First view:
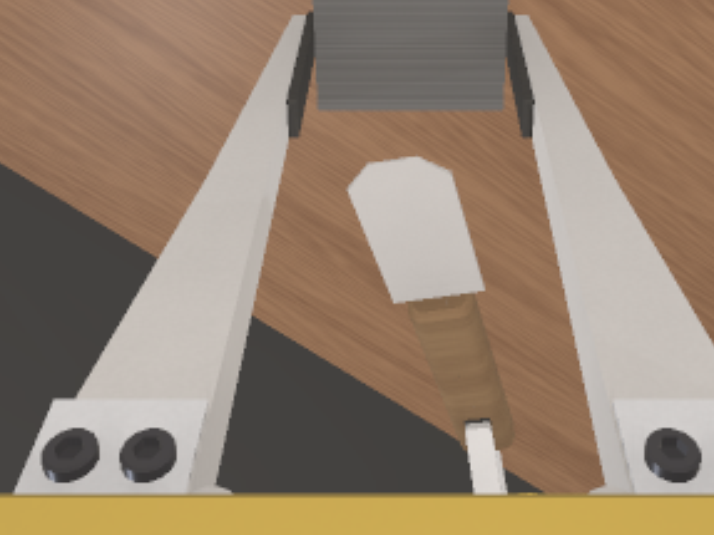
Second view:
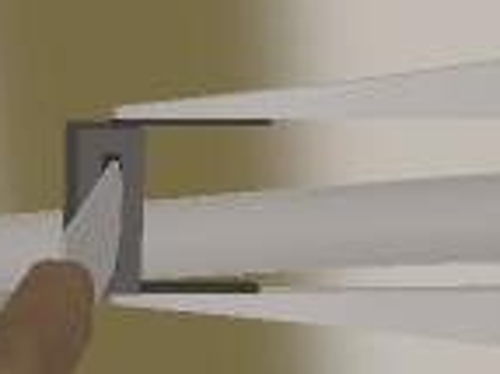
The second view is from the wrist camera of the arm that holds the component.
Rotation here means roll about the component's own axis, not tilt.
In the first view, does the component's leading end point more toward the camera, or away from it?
toward

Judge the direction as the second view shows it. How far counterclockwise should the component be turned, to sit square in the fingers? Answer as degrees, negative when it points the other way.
-2
